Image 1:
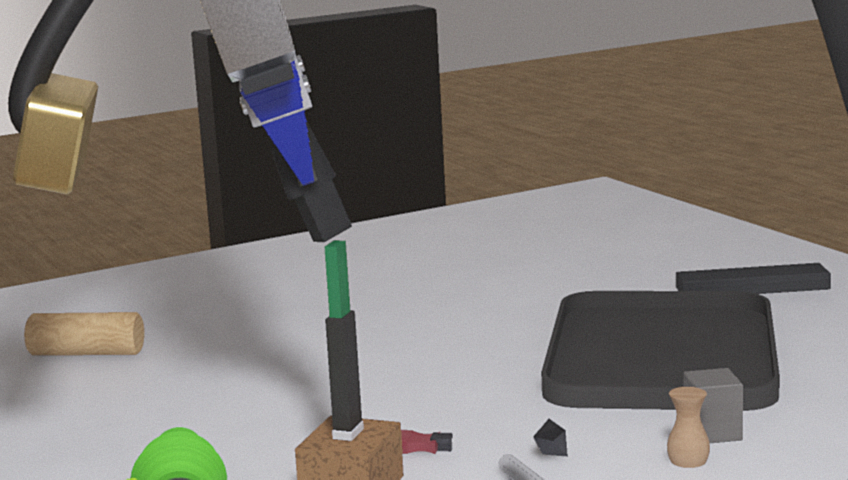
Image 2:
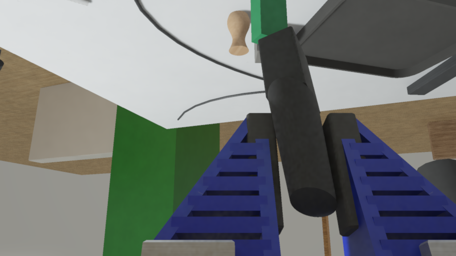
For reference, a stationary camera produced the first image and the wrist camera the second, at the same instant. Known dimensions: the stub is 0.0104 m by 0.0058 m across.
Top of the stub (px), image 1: (335, 243)
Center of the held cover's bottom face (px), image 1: (332, 234)
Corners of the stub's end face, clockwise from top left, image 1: (324, 246), (333, 239), (345, 240), (336, 247)
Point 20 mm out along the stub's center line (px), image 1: (332, 199)
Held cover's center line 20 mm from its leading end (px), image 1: (314, 193)
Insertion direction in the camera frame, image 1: [0.05, 0.96, 0.27]
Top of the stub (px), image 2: (269, 42)
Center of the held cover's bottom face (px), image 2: (282, 49)
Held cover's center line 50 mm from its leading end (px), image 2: (312, 195)
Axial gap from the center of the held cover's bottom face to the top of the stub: 3.1 mm
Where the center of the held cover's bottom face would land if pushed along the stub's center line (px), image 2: (282, 41)
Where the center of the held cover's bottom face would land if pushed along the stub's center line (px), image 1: (333, 241)

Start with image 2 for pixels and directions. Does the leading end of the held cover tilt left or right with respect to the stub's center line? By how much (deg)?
Left, 5.5°

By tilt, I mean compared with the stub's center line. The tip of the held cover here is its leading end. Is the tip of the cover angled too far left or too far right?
Too far left

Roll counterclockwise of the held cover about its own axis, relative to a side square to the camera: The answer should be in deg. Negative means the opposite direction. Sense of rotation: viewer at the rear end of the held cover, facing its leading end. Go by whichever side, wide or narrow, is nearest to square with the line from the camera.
11.3

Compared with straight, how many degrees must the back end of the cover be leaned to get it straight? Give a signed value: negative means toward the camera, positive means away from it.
+18.5°

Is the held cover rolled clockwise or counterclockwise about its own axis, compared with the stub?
Clockwise

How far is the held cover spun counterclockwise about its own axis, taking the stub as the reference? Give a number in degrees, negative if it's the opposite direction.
-35.7

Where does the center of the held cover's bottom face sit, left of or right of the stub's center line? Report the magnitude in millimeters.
Right, 4.0 mm

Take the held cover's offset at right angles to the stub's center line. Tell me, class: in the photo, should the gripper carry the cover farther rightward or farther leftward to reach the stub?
It should carry it farther leftward.

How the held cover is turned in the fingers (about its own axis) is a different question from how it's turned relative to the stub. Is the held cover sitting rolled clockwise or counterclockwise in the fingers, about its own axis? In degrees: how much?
Counterclockwise, 27.4°

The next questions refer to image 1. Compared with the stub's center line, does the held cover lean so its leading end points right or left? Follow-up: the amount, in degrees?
Right, 19.2°
